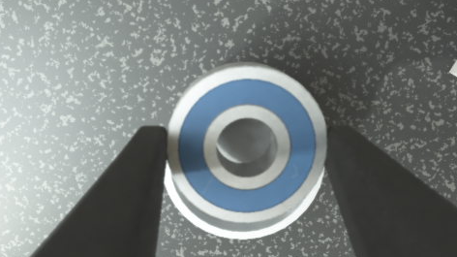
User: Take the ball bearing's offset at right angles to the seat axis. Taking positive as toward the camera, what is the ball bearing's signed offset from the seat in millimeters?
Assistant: +6.1 mm
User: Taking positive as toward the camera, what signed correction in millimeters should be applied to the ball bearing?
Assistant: -6.1 mm
